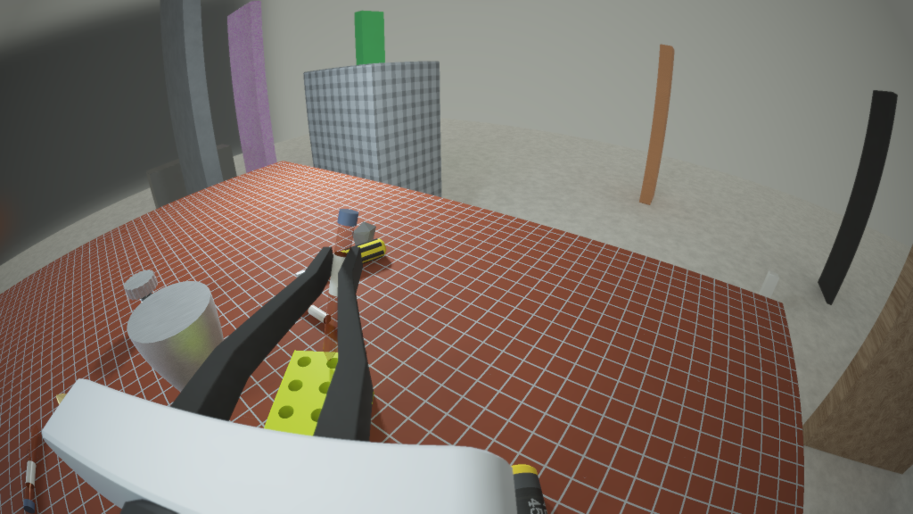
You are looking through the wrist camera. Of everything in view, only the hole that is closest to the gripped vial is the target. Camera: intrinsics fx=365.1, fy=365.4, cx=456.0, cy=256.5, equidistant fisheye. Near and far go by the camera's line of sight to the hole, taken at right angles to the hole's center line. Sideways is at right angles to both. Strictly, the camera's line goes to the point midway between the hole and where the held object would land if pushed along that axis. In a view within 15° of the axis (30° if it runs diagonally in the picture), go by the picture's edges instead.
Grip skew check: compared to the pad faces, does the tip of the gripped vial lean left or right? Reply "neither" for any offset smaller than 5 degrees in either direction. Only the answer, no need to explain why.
left

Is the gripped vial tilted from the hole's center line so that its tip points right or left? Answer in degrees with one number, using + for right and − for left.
-19

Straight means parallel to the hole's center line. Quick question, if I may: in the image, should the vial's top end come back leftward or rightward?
It should come back 19° leftward.

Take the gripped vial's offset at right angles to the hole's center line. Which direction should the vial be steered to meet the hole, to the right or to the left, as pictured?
It should be steered to the right.

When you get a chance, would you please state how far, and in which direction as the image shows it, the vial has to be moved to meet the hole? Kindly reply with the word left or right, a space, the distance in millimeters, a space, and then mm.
right 2 mm

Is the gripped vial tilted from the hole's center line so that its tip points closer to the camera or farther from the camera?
closer

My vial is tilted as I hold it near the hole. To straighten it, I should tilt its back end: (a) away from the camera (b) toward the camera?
b
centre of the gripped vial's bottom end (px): (328, 359)
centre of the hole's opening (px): (333, 363)
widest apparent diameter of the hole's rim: 15 px
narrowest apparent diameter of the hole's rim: 11 px
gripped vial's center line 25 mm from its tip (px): (332, 324)
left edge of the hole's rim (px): (326, 365)
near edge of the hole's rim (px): (335, 368)
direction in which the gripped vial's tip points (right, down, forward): [-0.24, 0.93, 0.27]
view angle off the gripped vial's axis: 55 degrees
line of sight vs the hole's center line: 46 degrees
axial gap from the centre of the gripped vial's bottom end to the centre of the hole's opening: 3 mm
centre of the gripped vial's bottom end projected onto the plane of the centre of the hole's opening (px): (330, 363)
